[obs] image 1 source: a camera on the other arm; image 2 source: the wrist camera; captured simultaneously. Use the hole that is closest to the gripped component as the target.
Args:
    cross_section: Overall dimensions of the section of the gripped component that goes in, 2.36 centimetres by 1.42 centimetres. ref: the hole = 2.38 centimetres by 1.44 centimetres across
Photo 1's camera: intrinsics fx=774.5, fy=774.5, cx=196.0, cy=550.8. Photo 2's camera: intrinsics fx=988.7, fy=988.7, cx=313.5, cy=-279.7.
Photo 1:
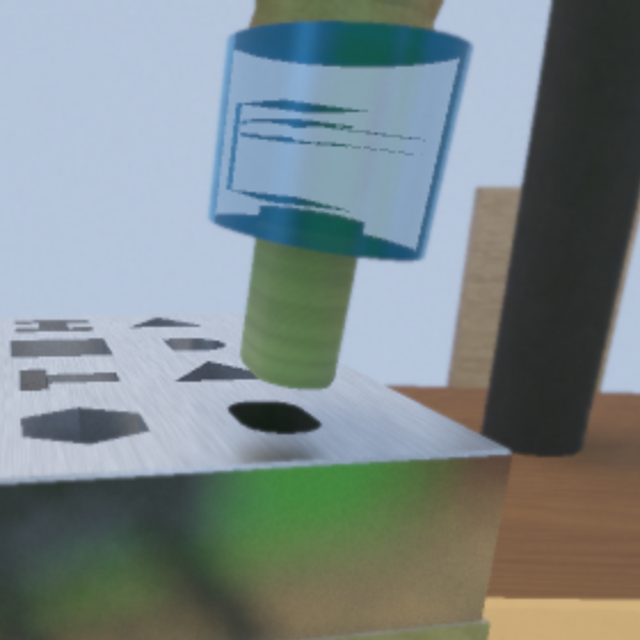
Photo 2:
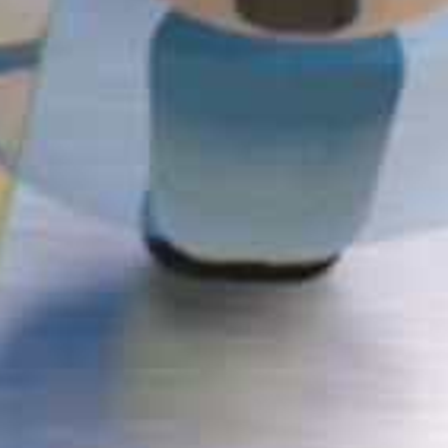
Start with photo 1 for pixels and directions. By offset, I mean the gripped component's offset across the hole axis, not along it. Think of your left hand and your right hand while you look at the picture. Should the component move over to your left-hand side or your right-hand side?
It should move over to the left-hand side.
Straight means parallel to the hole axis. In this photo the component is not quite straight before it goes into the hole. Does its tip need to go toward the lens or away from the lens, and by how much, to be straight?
Toward the lens, 2.5°
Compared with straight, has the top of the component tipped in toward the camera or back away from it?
It has tipped 2.5 degrees in toward the camera.
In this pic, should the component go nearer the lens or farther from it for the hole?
Nearer
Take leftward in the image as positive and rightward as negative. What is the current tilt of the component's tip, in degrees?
5.9°
